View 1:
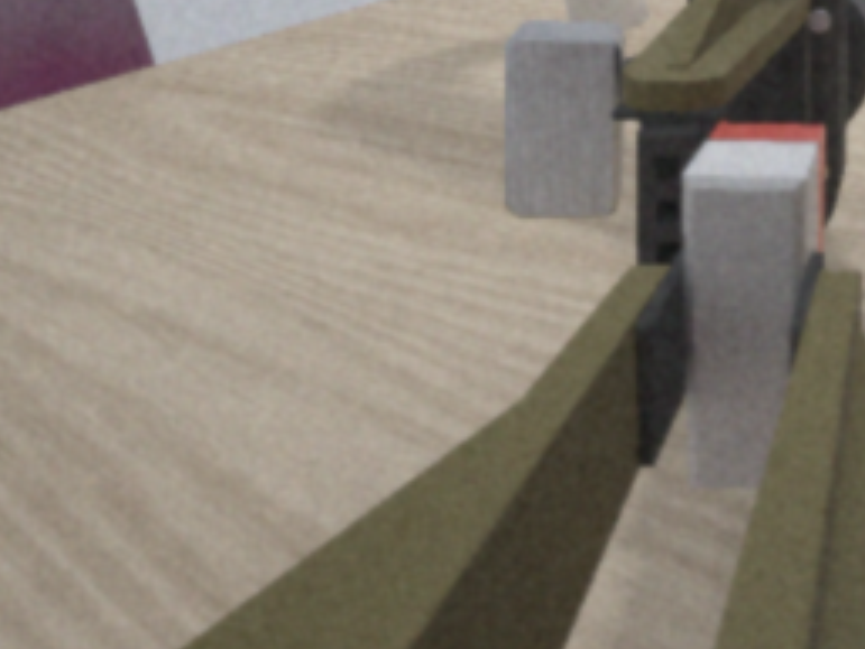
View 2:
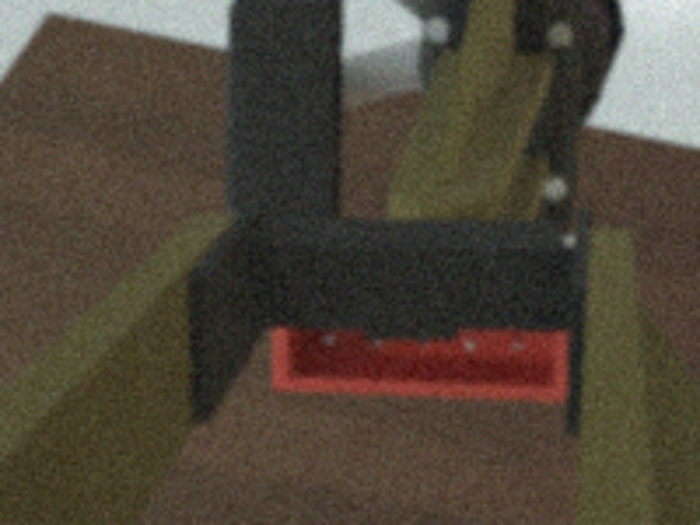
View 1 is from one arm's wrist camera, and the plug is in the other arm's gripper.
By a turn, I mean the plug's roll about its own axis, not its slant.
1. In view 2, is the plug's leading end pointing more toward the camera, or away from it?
away
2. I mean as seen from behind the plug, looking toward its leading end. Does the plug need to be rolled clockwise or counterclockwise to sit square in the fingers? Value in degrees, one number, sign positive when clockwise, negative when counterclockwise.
0
